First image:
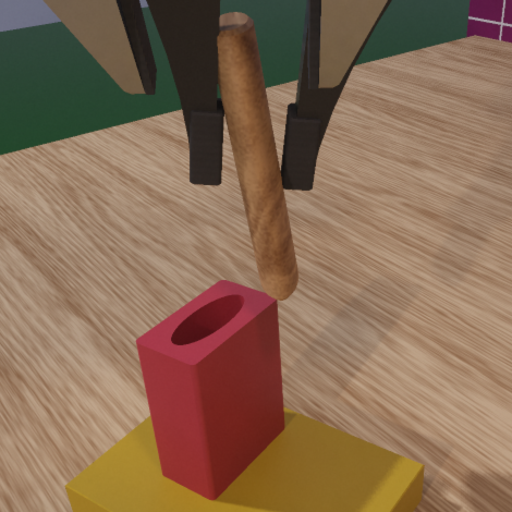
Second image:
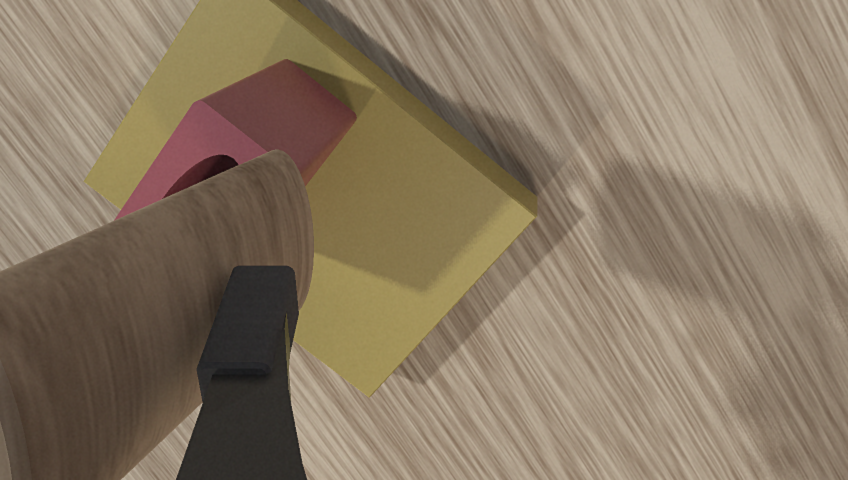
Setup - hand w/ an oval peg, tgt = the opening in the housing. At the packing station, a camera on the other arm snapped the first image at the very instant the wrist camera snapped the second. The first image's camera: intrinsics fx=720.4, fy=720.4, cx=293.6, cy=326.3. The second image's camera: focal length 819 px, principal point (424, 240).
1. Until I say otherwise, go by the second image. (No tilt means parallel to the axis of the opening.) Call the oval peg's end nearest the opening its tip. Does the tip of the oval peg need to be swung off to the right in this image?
No.
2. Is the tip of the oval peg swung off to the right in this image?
Yes.
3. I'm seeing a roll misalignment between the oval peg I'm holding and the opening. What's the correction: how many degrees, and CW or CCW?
39.0° CW
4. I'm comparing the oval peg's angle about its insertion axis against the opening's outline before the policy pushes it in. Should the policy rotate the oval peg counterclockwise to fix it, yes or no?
No.
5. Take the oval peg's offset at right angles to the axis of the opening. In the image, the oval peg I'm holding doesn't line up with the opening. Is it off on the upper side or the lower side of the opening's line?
upper
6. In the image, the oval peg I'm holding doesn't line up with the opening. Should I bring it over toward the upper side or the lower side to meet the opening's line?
lower
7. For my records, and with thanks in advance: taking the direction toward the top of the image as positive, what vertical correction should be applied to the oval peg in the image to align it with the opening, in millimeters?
-2.0 mm
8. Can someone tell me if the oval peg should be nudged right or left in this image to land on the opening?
It should be nudged left.
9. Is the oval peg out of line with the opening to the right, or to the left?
right
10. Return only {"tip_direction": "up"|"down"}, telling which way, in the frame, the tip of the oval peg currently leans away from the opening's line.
{"tip_direction": "down"}
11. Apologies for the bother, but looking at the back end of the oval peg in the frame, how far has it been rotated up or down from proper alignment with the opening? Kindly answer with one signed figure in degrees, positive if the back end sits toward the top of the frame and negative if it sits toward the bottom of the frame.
+2.9°
